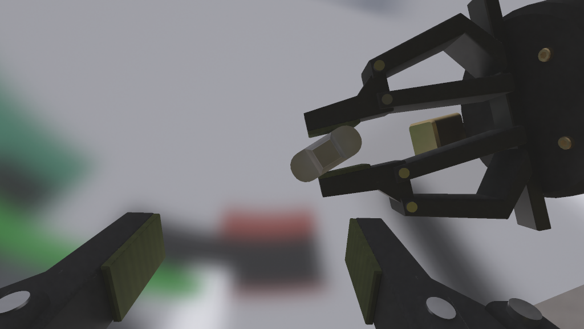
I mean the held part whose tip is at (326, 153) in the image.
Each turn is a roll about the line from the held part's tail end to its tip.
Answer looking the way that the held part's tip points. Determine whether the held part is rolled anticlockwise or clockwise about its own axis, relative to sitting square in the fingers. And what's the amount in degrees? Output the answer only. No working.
19 deg clockwise

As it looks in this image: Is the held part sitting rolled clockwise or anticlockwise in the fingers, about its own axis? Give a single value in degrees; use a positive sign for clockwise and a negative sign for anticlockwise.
-19

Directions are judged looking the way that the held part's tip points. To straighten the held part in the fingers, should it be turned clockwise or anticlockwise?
anticlockwise
